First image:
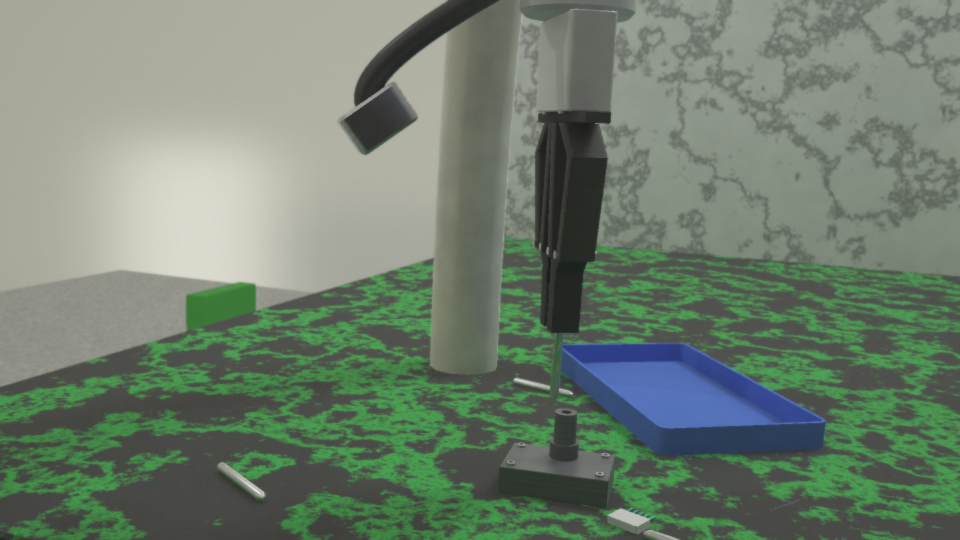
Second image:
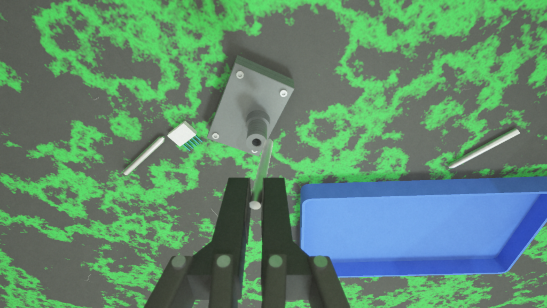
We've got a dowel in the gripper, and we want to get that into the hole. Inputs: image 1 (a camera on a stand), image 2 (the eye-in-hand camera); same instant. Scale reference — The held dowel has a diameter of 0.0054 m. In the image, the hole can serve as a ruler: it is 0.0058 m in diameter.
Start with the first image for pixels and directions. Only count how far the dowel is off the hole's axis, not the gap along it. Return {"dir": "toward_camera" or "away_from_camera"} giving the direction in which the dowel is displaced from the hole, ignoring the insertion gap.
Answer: {"dir": "away_from_camera"}
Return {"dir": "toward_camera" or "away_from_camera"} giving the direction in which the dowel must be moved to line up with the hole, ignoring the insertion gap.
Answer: {"dir": "toward_camera"}
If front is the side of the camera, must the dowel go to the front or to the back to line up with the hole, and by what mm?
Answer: To the front, 6.4 mm.
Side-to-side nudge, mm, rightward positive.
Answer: 7.8 mm
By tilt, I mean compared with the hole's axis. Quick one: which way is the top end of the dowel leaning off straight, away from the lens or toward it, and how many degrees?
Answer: Toward the lens, 6°
